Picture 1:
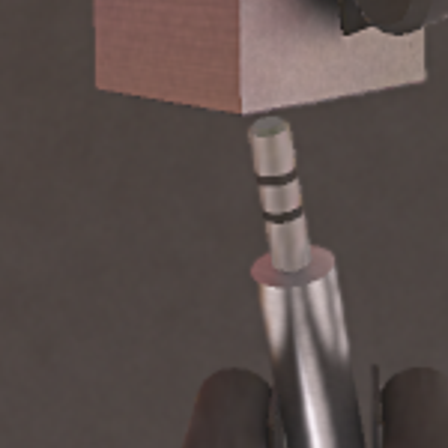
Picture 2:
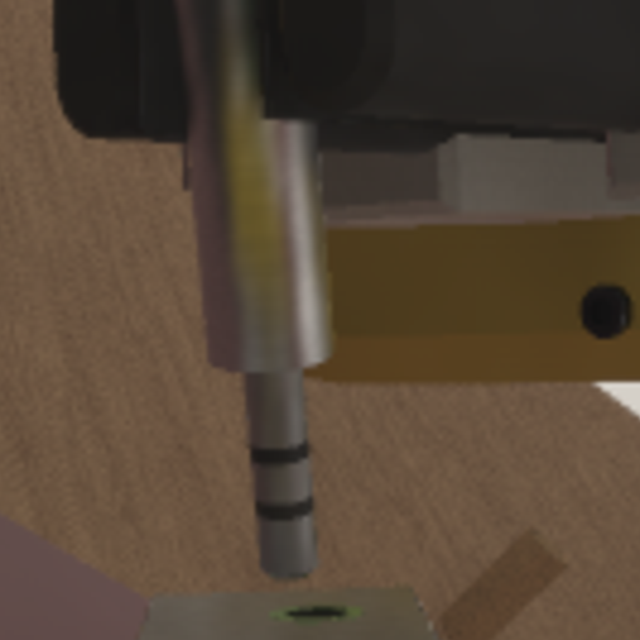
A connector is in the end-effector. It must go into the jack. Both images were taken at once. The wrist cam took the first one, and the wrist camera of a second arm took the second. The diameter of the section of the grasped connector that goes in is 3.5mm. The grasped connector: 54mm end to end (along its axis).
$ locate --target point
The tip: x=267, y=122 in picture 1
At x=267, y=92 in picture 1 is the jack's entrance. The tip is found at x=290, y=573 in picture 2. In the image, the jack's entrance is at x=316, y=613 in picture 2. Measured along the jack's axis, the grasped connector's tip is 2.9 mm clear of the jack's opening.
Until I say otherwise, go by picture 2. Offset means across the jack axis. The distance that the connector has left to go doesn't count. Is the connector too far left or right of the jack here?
left
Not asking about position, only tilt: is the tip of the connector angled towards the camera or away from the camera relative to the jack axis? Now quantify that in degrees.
15° away
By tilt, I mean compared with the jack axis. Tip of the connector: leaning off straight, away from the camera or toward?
Away
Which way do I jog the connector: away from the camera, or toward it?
away
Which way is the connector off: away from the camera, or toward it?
toward
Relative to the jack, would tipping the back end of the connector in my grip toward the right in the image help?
Yes
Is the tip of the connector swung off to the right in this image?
Yes.
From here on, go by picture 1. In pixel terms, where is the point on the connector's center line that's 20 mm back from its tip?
x=303, y=321
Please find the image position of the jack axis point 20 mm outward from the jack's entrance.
x=271, y=324
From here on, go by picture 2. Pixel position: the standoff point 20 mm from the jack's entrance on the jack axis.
x=304, y=291
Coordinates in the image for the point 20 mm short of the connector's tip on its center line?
x=262, y=255
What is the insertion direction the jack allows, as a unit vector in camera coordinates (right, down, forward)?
[0.04, 0.99, -0.17]
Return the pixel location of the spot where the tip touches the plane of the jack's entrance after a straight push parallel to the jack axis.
x=292, y=618
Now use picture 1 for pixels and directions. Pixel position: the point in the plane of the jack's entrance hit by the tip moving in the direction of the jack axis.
x=267, y=88
